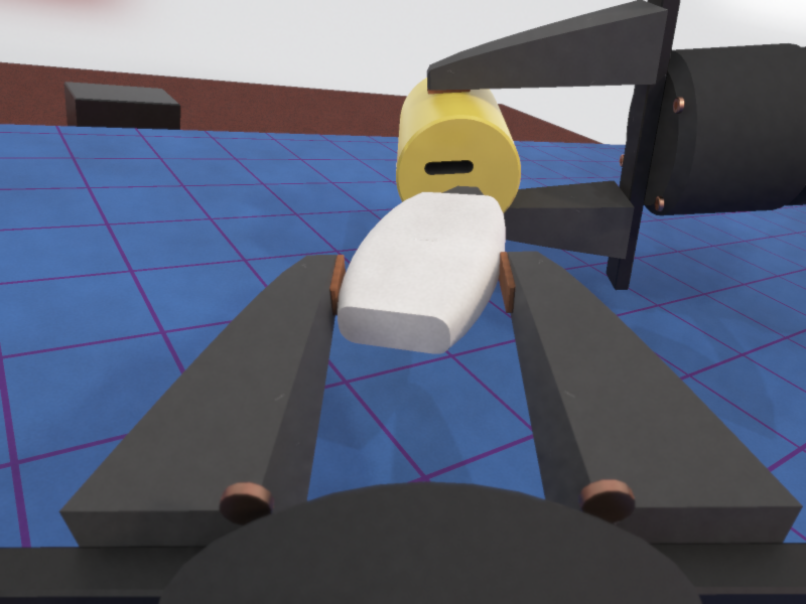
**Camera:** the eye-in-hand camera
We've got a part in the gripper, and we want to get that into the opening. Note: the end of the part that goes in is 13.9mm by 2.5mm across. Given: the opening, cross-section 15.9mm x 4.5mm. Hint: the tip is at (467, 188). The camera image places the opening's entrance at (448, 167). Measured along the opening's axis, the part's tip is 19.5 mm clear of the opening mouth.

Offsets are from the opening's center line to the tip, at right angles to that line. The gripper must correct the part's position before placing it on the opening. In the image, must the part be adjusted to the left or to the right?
To the left
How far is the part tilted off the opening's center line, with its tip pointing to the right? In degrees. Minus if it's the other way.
16
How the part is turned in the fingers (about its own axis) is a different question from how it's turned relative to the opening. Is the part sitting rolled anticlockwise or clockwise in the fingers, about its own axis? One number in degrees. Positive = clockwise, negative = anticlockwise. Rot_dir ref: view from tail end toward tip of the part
-3
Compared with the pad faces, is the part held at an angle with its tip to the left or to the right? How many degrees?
16° right
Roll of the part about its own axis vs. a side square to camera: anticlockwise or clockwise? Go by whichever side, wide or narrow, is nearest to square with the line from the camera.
anticlockwise
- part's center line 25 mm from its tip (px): (447, 226)
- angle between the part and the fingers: 16°
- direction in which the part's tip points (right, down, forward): [0.29, -0.54, 0.79]
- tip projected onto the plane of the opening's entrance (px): (463, 164)
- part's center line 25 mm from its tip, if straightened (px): (474, 227)
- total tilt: 16°
